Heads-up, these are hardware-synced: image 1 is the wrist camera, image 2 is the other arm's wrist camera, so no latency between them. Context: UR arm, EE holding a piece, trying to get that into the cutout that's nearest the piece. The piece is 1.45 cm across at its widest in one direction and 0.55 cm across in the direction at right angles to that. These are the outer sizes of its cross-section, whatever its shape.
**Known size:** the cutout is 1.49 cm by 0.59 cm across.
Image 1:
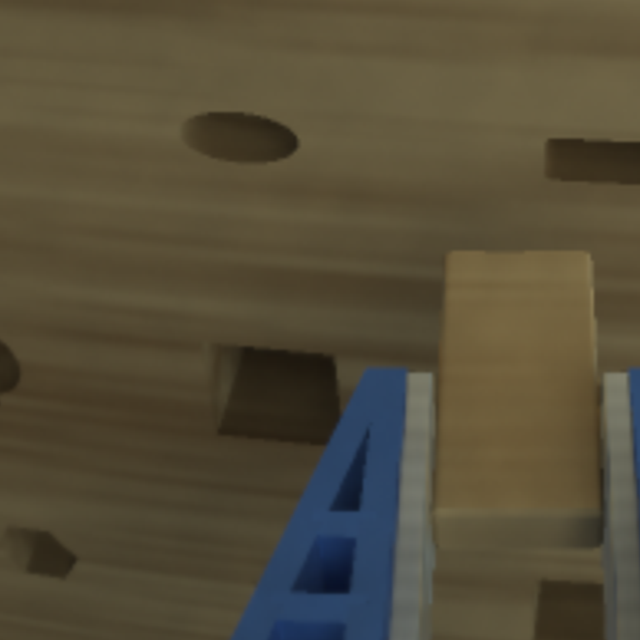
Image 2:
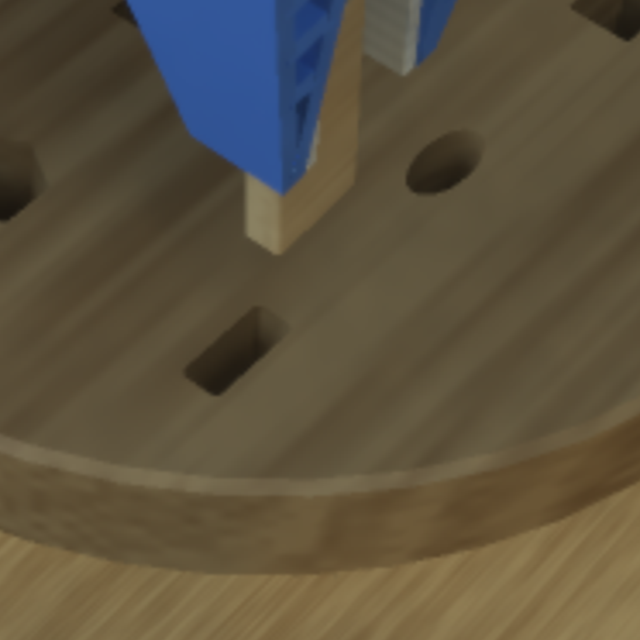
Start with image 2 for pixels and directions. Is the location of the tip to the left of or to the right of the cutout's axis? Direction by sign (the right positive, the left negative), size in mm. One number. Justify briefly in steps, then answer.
Tip at (300, 208), cutout at (237, 349)
Gap along the axis ≈ 19.5 mm
Pushed straight in, it lands at (287, 314)
Its miss has a component of 45.4 px to the right
Scale that way ≈ 8.14 px/mm
Offset = 45.4 / 8.14 = 5.6 mm
=> +5.6
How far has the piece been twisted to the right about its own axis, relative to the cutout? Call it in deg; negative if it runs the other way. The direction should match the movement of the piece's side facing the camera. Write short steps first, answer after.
Across its tip, its midline runs from (285, 198) to (315, 218)
Matched to the cutout, that would run from (285, 198) to (315, 218)
So it's rolled about 0°
=> 0
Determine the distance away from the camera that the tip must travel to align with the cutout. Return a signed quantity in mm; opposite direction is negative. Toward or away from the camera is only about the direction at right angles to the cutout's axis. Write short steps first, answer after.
Image 2: tip at (300, 208), cutout at (237, 349)
Image 1: tip at (517, 269), cutout at (611, 162)
Let g be the gap along the axis, d the offset away from image 2's camera, and s the offset to the right in image 2
s ≈ 5.6 mm
In image 2 it looks 17.0 mm out along the axis: 0.62 g + 0.78 d - 0.01 s = 17.0
In image 1 it looks -8.4 mm across the axis (right is positive): -0.8 d - 0.6 s = -8.4
Solving: g = 19.6 mm, d = 6.3 mm
=> -6.3
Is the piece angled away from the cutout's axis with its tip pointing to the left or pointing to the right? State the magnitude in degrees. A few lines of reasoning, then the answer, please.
Tip at (300, 208)
10 mm back along its center line: (302, 153)
If it were straight, that would be at (308, 148)
The difference has a component of 5.6 px to the left
At about 8.87 px/mm, that's 5.6 / 8.87 = 0.6 mm
Its back end leans asin(0.6 / 10) = 3° that way, so its tip points to the right
=> Right, 3°
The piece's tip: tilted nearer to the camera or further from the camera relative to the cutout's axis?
Further
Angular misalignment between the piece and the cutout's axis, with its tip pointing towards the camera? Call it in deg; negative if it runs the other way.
-5
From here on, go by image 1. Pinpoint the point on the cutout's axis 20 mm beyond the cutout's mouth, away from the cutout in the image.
(601, 284)
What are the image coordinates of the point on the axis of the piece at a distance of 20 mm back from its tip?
(517, 416)
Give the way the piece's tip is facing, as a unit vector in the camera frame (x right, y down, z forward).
[0.00, -0.51, 0.86]
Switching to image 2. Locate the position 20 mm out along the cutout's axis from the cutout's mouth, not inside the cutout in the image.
(248, 241)
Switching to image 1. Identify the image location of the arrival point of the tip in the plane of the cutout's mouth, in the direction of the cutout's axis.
(535, 151)
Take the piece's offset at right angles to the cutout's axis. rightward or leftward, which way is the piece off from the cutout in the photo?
leftward
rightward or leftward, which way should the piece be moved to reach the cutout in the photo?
rightward
